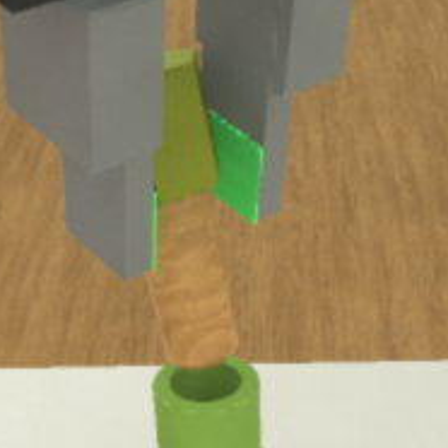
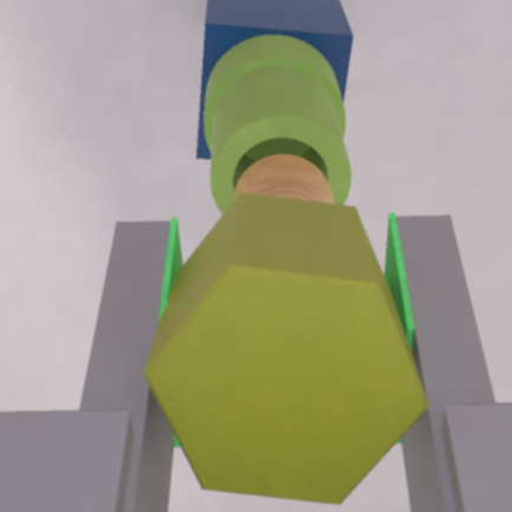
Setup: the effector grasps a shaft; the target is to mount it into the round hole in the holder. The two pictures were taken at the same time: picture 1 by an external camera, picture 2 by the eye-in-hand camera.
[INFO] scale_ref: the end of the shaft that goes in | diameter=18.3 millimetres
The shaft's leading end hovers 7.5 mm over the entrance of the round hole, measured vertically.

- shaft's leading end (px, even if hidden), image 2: [282, 199]
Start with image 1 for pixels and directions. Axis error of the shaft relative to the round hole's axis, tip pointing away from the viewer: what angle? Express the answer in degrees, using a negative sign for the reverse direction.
-8
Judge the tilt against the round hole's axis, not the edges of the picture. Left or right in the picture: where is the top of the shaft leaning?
Left
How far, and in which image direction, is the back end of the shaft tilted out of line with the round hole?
9° to the left
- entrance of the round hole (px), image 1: [205, 381]
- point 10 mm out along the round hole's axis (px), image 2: [283, 206]
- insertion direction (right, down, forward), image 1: [0.04, 0.84, 0.55]
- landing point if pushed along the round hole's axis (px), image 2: [280, 181]
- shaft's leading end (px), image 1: [204, 356]
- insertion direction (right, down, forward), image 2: [-0.04, -0.47, 0.88]
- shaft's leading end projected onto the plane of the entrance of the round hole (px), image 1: [205, 381]
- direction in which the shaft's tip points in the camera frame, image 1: [0.20, 0.89, 0.42]
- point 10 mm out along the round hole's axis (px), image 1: [203, 348]
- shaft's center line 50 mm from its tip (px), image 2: [285, 304]
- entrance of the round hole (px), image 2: [280, 181]
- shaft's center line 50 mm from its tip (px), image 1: [160, 168]
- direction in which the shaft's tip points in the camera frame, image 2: [0.00, -0.28, 0.96]
